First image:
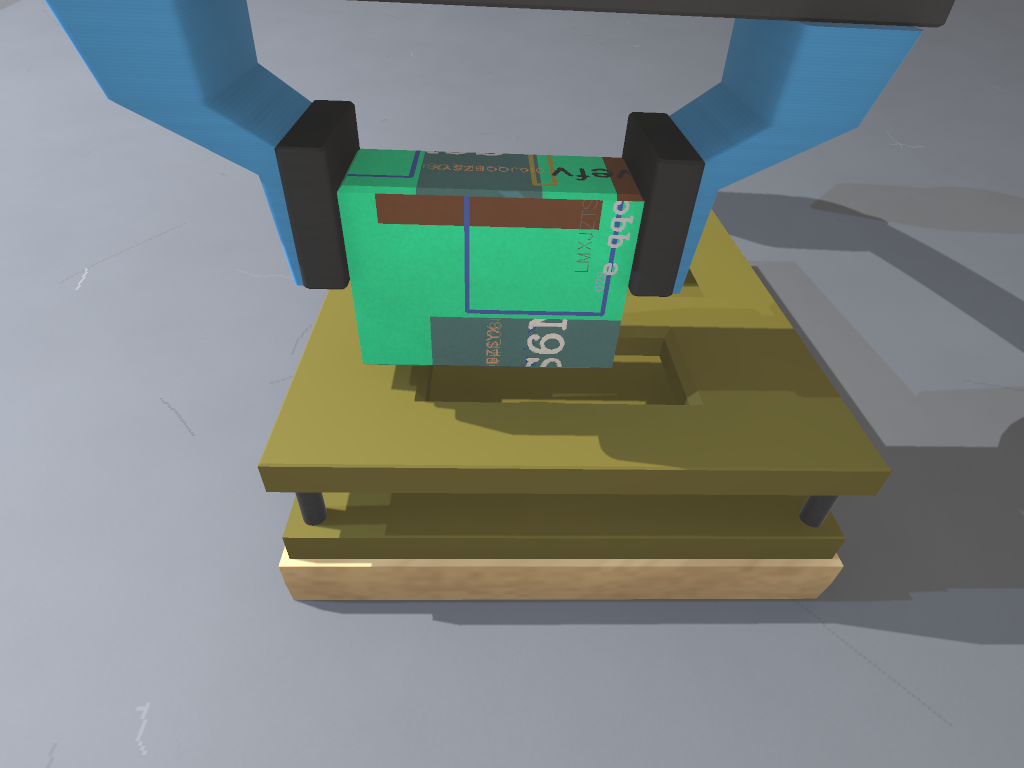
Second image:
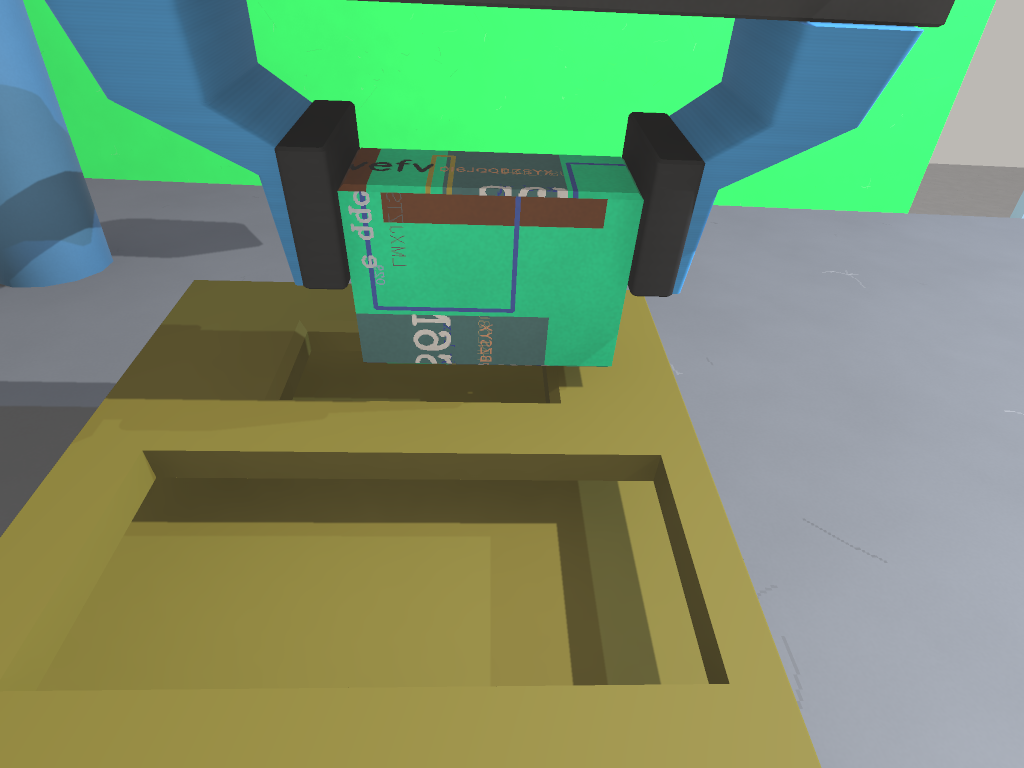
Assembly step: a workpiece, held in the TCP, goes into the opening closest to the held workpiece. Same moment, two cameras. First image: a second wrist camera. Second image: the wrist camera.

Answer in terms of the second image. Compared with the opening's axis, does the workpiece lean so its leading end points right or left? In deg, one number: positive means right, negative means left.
0

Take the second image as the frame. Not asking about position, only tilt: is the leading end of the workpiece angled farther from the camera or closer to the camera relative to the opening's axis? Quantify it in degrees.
0°

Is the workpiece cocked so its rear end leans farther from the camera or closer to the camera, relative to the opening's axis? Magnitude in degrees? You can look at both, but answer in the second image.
0°

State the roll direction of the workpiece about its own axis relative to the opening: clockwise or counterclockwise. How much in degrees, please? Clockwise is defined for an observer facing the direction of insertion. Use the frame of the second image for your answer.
0°
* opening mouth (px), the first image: [555, 360]
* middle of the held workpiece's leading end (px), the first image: [488, 341]
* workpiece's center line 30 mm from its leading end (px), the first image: [491, 213]
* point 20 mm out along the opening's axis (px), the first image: [563, 284]
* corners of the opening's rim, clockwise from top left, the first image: [433, 327], [665, 331], [692, 398], [424, 395]
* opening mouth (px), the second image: [421, 358]
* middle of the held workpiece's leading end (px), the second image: [488, 339]
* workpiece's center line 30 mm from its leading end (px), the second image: [491, 211]
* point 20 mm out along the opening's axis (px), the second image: [415, 281]
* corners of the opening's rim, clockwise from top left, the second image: [305, 324], [543, 329], [551, 397], [277, 393]
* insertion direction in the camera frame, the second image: [-0.04, 0.76, 0.64]
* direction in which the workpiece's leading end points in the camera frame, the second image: [-0.04, 0.76, 0.64]
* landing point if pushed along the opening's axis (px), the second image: [488, 359]
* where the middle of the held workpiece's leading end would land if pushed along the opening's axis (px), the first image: [488, 360]

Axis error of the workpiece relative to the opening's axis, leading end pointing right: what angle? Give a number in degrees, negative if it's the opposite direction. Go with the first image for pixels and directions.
0
